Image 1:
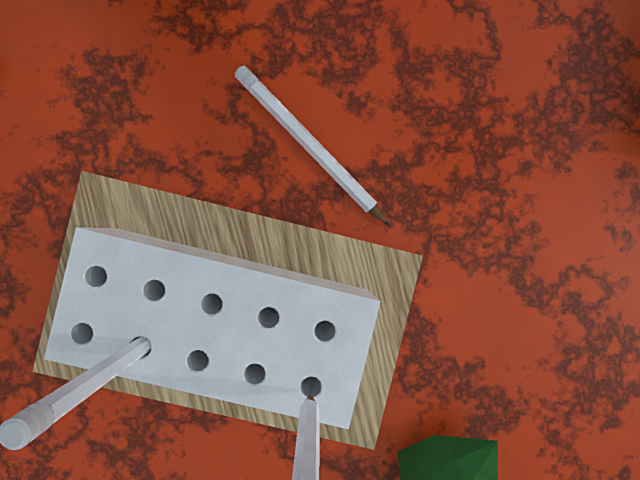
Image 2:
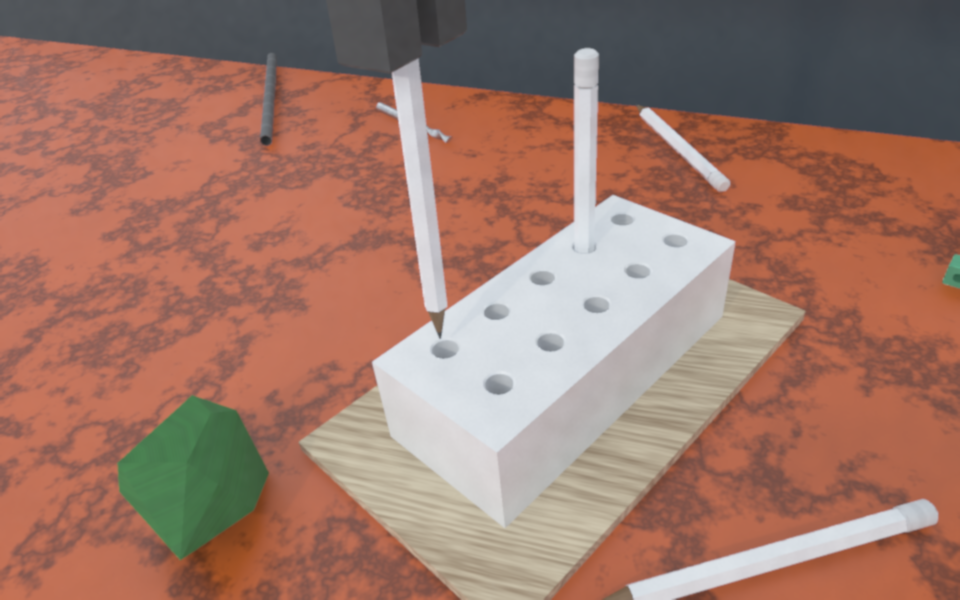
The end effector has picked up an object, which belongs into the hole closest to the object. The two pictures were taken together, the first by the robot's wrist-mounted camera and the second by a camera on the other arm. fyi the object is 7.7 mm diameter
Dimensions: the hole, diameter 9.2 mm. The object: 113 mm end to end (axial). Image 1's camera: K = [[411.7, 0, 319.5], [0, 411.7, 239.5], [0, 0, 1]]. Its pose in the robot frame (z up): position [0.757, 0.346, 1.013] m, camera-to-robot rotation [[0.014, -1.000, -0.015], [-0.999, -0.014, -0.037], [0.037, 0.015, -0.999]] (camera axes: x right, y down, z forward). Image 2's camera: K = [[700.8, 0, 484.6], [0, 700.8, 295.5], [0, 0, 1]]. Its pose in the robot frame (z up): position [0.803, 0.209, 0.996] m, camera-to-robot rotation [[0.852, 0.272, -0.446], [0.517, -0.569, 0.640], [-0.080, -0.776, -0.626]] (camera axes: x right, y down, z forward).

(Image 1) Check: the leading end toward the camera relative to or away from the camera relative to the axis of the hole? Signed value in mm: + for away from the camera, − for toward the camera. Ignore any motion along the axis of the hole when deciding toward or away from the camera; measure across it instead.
2
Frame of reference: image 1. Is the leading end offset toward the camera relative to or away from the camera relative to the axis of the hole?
Away
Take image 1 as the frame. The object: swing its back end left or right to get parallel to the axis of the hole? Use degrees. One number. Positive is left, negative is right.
-2
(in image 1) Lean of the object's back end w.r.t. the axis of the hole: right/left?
Left
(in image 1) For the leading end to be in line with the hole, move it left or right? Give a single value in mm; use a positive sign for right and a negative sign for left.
0
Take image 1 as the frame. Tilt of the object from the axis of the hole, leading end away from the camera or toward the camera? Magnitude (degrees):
0°
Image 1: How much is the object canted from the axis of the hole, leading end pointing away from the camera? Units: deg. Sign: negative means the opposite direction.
0
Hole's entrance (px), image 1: (311, 387)
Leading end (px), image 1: (310, 394)
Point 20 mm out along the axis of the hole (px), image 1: (311, 406)
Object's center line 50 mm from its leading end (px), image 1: (306, 458)
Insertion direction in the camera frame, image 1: [-0.04, -0.02, 1.00]
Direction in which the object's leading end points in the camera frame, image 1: [0.00, -0.01, 1.00]
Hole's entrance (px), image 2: (445, 348)
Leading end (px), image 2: (440, 338)
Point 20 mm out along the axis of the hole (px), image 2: (437, 302)
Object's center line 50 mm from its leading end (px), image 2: (423, 208)
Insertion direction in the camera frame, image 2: [0.08, 0.78, 0.63]
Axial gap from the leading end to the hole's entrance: 4 mm
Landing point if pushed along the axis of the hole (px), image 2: (441, 346)
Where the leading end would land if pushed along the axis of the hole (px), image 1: (310, 391)
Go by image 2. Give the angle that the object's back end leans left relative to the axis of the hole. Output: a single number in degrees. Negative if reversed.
-1
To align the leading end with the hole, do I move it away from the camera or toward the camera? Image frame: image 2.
Toward
